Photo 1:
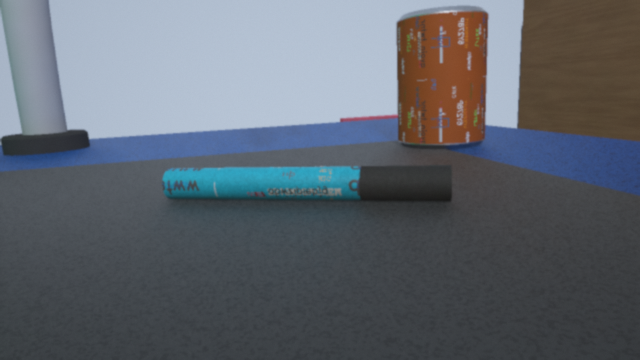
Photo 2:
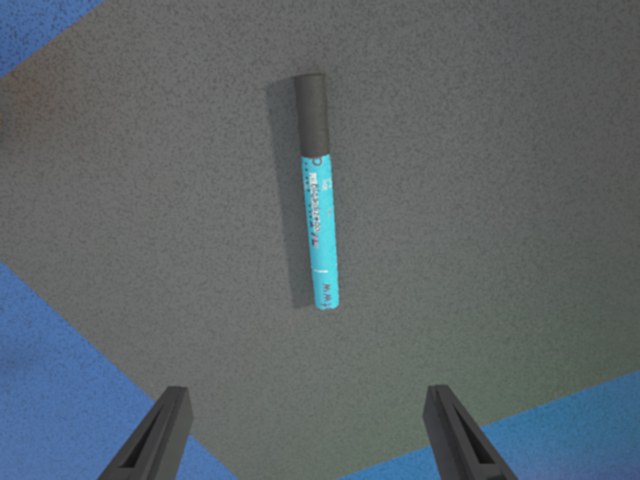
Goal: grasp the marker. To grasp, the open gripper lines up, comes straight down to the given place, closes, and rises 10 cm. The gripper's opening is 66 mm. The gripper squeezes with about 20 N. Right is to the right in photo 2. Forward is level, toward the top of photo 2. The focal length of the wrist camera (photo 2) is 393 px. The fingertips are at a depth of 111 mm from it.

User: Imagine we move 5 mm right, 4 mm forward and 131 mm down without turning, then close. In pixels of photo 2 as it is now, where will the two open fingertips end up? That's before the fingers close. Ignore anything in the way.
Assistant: (260, 209) and (375, 209)

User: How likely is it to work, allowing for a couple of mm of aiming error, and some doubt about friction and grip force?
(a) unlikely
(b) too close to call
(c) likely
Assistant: b

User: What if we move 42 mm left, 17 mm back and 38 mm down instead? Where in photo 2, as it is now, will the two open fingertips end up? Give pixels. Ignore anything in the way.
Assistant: (115, 352) and (287, 352)
